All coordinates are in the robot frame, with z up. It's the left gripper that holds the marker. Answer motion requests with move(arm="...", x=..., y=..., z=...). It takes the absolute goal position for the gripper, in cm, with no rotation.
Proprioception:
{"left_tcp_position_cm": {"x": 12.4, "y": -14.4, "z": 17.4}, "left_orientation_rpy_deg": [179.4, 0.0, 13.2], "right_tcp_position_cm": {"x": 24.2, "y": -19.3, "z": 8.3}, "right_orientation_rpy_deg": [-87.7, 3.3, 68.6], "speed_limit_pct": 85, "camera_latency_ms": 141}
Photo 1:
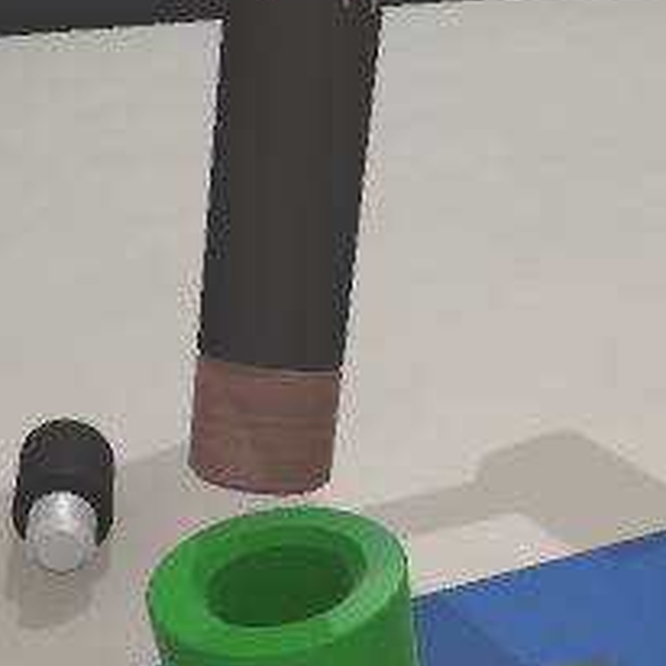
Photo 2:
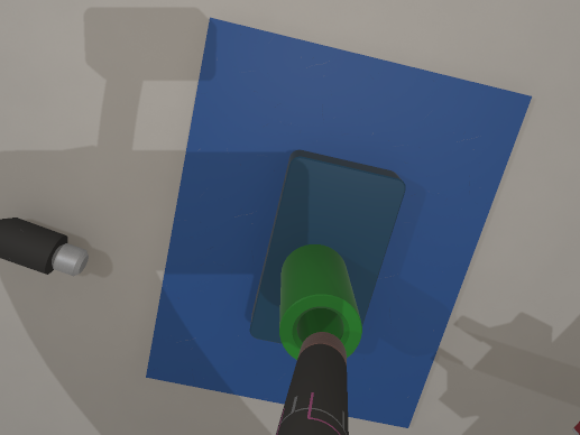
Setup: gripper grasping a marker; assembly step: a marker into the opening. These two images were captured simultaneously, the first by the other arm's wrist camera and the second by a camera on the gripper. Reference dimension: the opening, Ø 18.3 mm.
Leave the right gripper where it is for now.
move(arm="right", x=24.2, y=-19.3, z=8.3)

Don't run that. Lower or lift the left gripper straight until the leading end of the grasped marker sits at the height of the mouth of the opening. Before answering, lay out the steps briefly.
Now at {"x": 12.4, "y": -14.4, "z": 17.4}
Move by {"x": 0.0, "y": 0.0, "z": -1.3}
x: 12.4 + 0.0 = 12.4
y: -14.4 + 0.0 = -14.4
z: 17.4 - 1.3 = 16.1
=> move(arm="left", x=12.4, y=-14.4, z=16.1)
